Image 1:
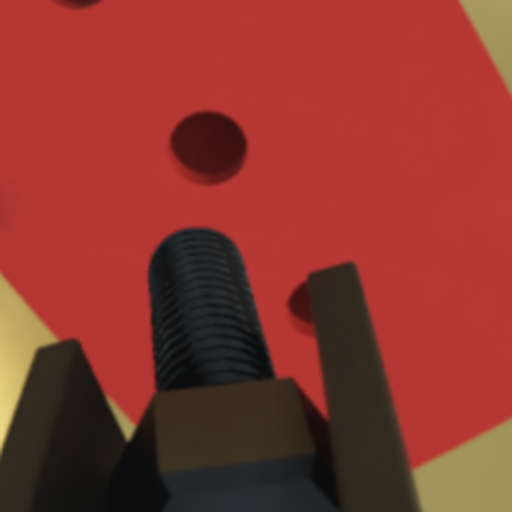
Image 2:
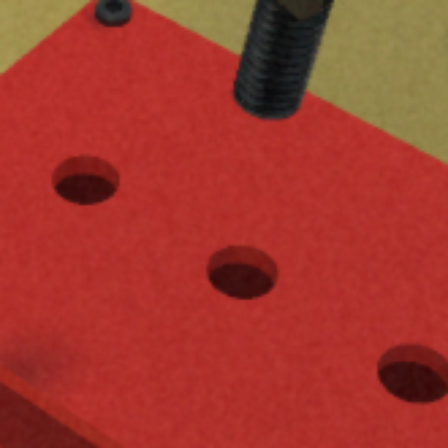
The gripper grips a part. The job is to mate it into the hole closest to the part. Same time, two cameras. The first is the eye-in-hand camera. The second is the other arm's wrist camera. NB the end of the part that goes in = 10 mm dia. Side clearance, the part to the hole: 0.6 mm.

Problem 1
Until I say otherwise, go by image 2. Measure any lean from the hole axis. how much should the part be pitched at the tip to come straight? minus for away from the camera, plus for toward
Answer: -3°
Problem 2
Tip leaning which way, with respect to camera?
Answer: Toward the camera.
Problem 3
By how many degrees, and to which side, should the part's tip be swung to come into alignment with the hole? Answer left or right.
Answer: 6 degrees, right
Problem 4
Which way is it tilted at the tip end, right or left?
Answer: left
